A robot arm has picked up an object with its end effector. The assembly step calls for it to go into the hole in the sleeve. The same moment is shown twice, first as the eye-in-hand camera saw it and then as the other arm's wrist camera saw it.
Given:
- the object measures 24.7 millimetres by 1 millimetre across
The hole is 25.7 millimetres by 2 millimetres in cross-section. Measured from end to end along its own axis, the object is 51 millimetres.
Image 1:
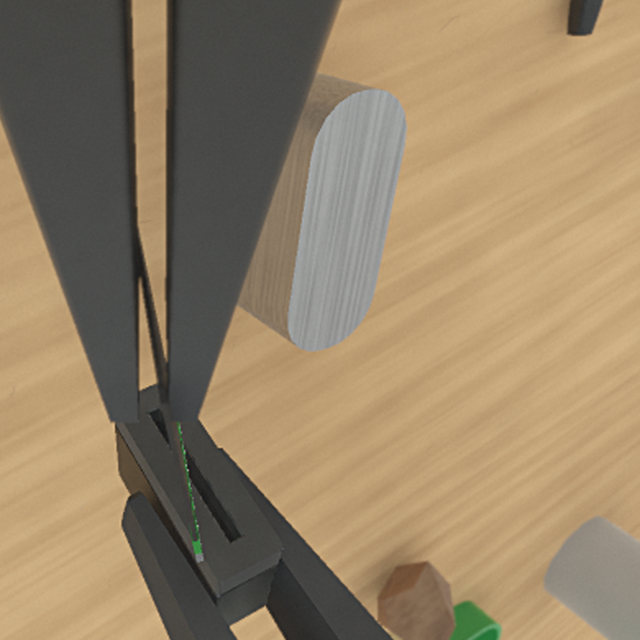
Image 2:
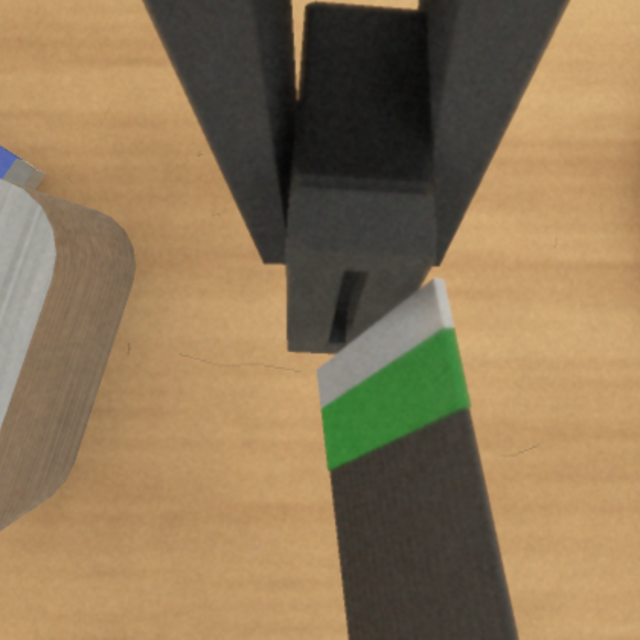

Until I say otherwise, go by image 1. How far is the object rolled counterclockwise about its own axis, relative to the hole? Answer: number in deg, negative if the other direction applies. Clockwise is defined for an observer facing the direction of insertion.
-20

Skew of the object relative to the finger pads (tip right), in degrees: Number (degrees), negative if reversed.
6

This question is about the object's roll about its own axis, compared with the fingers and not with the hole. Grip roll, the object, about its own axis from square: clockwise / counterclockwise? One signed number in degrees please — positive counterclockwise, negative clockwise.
8

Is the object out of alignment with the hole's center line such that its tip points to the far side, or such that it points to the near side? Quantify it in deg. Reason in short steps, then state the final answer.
If it were straight, the object would be seen about 29° from end-on
It's seen about 21° from end-on
Its rear end leans 29 - 21 = 8° to the near side, so its tip points to the far side
So: 8° to the far side

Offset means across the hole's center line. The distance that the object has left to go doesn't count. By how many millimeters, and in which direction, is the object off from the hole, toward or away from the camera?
3.0 mm toward the camera

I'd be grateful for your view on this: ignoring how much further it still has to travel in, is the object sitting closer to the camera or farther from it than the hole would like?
closer

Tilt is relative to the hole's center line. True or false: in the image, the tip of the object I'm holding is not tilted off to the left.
True

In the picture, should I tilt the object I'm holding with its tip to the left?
Yes
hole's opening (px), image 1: (192, 470)
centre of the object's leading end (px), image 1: (186, 480)
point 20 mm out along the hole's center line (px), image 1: (197, 395)
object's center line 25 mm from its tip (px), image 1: (170, 407)
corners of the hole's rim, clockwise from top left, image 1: (148, 412), (159, 407), (241, 535), (230, 541)
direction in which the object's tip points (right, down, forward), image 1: [0.09, 0.51, 0.85]
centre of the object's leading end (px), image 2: (371, 330)
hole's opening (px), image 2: (345, 315)
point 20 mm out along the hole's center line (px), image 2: (336, 550)
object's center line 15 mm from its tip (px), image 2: (398, 507)
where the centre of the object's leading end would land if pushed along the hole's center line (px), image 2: (371, 310)
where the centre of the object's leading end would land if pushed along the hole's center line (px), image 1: (186, 486)

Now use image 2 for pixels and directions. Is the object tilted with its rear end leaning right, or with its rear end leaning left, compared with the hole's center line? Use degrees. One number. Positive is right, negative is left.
10

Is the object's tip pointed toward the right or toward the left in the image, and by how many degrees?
Toward the left, 10°
